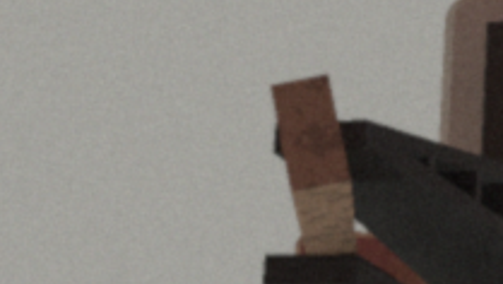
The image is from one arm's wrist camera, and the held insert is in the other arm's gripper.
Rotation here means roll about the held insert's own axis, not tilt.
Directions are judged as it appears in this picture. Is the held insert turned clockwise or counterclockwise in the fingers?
counterclockwise

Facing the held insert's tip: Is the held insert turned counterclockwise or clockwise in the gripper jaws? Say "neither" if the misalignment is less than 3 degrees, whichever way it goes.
counterclockwise

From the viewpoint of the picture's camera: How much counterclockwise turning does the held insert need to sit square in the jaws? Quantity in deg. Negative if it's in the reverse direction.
-15.0
